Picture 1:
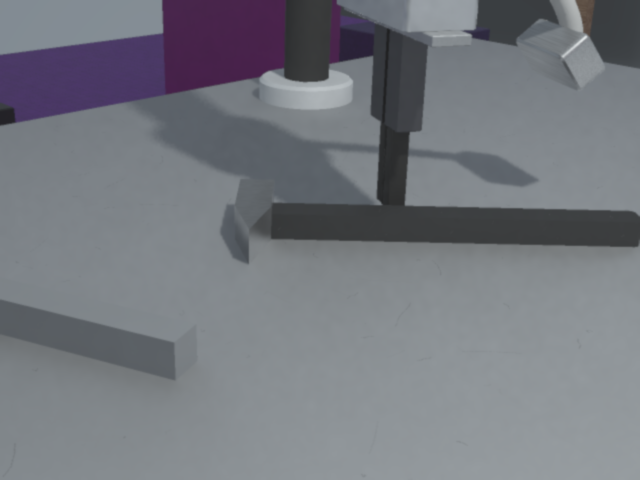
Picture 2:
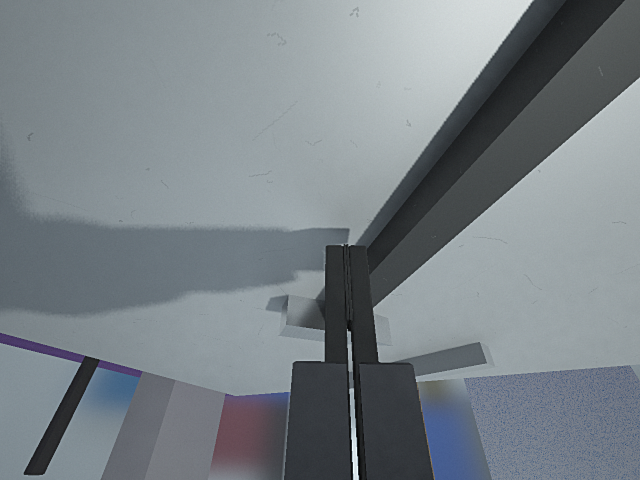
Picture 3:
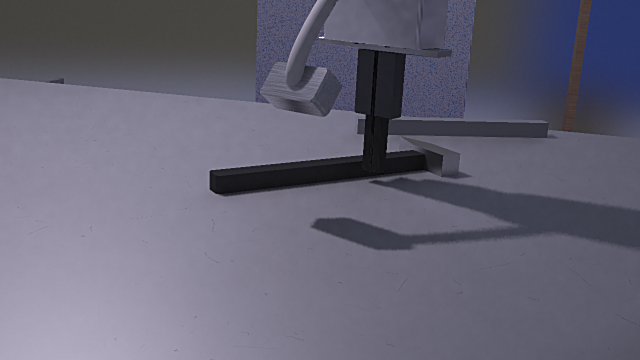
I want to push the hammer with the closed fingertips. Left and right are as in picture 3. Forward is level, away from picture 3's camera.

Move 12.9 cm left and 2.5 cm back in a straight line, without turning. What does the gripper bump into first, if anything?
The hammer
